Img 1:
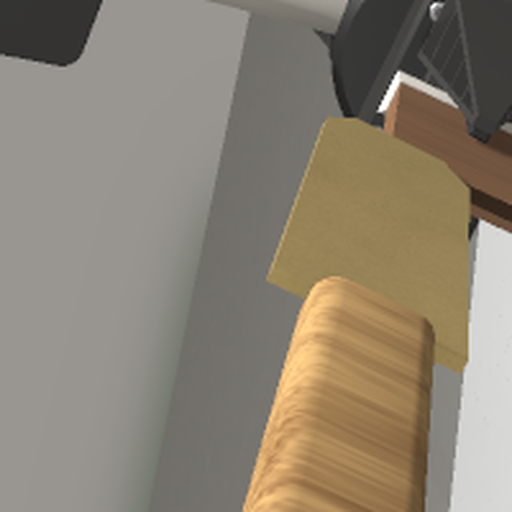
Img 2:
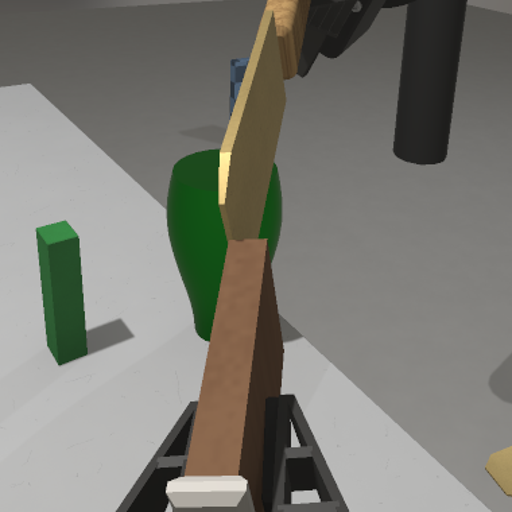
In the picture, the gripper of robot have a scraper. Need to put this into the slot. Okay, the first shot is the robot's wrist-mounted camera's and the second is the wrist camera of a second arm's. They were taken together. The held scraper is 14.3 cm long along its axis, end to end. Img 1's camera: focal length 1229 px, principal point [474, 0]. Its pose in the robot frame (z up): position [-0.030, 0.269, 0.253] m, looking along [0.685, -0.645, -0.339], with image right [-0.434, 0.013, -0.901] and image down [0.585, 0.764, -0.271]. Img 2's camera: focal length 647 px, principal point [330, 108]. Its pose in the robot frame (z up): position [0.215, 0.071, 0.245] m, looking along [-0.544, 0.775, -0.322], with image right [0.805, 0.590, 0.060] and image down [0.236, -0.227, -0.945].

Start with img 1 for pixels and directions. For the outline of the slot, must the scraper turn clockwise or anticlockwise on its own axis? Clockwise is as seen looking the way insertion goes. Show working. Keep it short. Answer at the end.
Across its tip, its midline runs from [355, 120] to [441, 163]
Matched to the slot, that would run from [354, 121] to [442, 162]
So it's rolled about 2° clockwise
Answer: anticlockwise
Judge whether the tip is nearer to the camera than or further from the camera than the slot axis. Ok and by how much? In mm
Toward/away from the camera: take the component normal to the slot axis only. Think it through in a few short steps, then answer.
Img 1: tip at [398, 142], slot at [464, 191]
Img 2: tip at [230, 239], slot at [258, 299]
Let g be the gap along the axis, d the offset away from img 1's camera, and s the offset to the right in img 1
s ≈ -12.2 mm
In img 1 it looks -9.3 mm out along the axis: 0.33 g + 0.94 d + 0.08 s = -9.3
In img 2 it looks 9.8 mm out along the axis: 0.78 g - 0.14 d - 0.62 s = 9.8
Solving: g = 1.2 mm, d = -9.3 mm
Answer: 9.3 mm nearer
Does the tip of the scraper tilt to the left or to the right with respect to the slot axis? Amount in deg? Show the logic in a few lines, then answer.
Tip at [398, 142]
50 mm back along its center line: [378, 262]
If it were straight, that would be at [384, 248]
The difference has a component of 6.1 px to the left
At about 7.17 px/mm, that's 6.1 / 7.17 = 0.9 mm
Its tail end leans asin(0.9 / 50) = 1° that way, so its tip points to the right
Answer: 1 degree right
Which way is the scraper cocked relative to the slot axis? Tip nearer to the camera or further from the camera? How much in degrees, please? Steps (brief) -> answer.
If it were straight, the scraper would be seen about 17° from end-on
It's seen about 20° from end-on
Its tail end leans 20 - 17 = 3° further from the camera, so its tip points nearer to the camera
Answer: 3 degrees nearer
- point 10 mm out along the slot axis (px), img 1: [465, 211]
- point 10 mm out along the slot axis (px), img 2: [263, 260]
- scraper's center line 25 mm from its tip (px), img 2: [251, 154]
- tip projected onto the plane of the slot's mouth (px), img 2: [229, 244]
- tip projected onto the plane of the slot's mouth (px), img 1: [398, 140]
